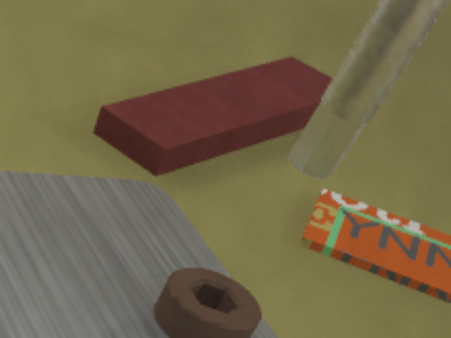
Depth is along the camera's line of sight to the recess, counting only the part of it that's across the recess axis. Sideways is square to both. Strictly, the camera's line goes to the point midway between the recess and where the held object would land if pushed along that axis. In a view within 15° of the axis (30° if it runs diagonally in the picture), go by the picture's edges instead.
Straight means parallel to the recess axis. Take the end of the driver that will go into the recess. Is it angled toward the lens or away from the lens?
Away from the lens
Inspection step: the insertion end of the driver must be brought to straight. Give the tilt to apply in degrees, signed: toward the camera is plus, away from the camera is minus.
2.6°
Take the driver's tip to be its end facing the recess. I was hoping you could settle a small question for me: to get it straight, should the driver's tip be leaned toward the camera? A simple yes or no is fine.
Yes
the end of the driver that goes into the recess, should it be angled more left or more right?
right
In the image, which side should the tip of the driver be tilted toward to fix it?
Right
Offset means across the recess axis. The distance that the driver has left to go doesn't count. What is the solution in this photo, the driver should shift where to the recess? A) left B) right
A
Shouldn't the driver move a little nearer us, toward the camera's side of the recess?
Yes
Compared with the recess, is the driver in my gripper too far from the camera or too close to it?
It's too far from the camera.
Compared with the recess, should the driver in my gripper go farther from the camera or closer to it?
It should go closer to the camera.
